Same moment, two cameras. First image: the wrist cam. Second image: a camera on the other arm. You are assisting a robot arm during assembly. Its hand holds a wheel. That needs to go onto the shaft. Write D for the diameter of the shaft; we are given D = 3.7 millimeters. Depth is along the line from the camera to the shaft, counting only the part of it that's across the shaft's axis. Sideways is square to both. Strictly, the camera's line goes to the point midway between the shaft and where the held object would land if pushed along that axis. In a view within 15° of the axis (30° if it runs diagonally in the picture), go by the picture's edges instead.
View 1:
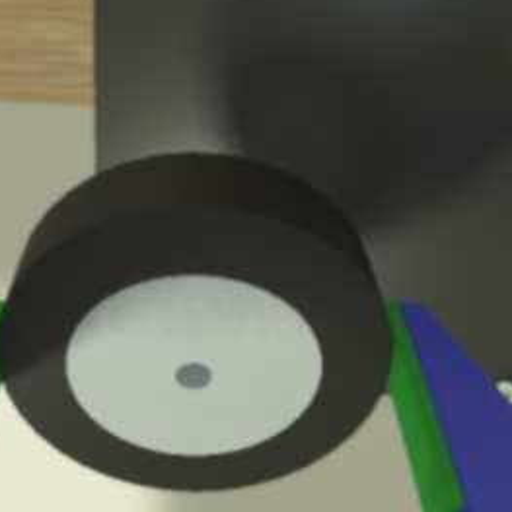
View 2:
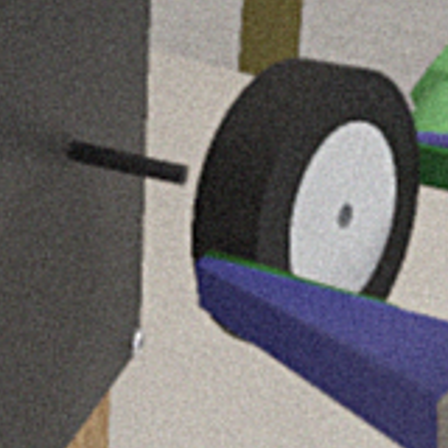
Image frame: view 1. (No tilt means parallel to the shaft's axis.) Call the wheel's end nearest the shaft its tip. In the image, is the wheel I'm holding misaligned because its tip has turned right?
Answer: No
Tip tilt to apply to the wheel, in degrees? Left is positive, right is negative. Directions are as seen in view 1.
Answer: -19°
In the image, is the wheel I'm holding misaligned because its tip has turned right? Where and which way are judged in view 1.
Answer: No
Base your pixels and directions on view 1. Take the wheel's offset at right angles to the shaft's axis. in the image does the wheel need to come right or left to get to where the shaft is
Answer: right
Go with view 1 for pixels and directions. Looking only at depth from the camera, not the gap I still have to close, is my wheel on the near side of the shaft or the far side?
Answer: It's on the near side.
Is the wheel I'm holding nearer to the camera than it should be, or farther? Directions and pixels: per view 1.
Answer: It's nearer than it should be.
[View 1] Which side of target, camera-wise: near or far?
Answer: Near.
